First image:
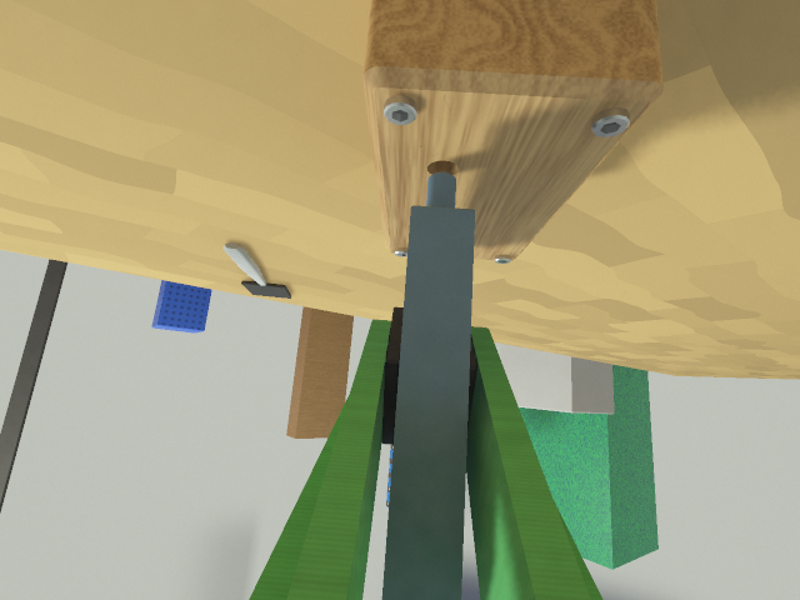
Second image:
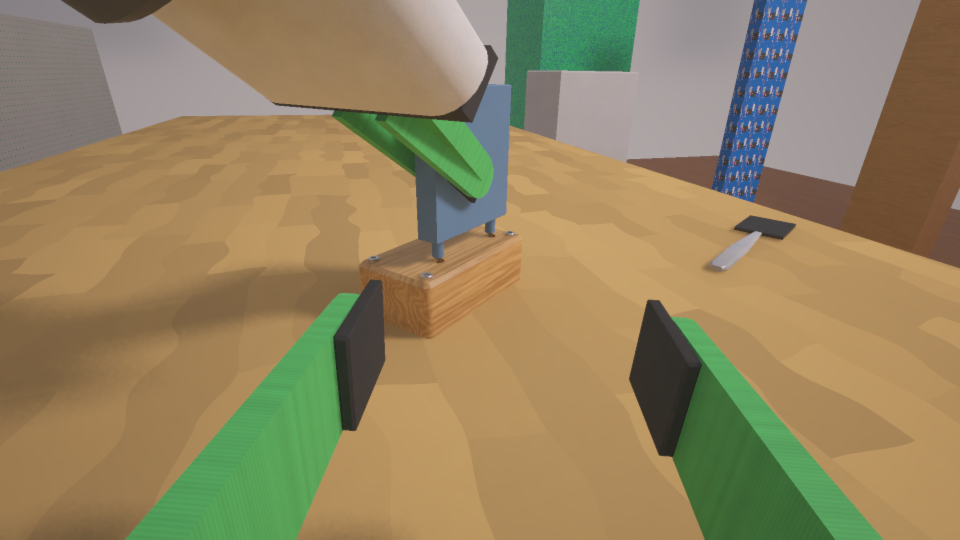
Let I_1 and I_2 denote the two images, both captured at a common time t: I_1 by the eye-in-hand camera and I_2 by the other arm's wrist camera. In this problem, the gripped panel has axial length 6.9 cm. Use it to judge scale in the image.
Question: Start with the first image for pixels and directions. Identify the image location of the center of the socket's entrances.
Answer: (434, 214)
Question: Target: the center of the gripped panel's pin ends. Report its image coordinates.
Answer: (434, 221)
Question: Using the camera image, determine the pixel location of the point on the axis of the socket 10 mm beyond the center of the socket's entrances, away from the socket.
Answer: (432, 255)
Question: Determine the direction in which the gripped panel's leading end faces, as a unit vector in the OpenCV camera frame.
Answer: [0.07, -0.97, 0.22]
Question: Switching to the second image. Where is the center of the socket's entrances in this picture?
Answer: (465, 247)
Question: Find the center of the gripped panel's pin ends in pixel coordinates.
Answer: (465, 244)
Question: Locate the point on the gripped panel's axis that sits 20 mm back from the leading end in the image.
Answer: (465, 202)
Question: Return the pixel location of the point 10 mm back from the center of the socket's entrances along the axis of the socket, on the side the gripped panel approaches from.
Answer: (465, 227)
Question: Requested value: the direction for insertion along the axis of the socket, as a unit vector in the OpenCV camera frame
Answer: [-0.02, 0.92, 0.40]
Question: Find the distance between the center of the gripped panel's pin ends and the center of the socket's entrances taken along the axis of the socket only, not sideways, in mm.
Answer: 1.7 mm
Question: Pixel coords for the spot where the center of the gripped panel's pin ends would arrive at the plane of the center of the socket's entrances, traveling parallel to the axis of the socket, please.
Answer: (465, 247)
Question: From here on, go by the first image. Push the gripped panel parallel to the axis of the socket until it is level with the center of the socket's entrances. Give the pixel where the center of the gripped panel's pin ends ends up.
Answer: (434, 214)
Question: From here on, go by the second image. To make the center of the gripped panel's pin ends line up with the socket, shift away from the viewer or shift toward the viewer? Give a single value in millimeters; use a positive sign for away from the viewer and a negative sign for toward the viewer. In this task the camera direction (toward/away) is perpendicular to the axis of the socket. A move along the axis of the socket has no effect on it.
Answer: 0.0
